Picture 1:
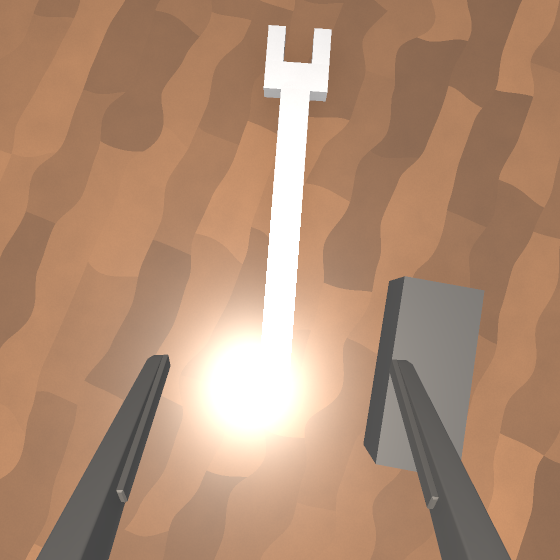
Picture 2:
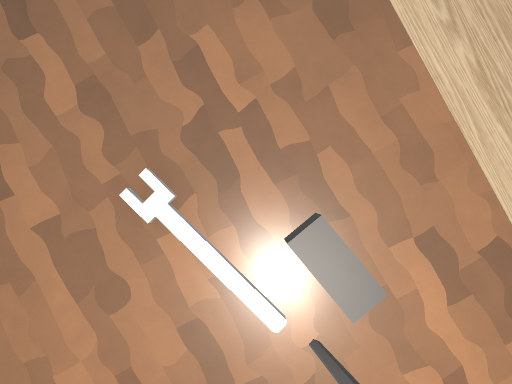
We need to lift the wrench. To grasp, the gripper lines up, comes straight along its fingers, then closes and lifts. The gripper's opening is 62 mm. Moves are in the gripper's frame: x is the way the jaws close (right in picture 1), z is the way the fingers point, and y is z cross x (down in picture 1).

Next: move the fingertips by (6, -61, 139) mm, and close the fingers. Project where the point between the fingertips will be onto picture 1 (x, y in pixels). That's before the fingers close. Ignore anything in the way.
(297, 57)

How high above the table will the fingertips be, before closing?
49 mm

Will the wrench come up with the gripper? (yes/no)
no
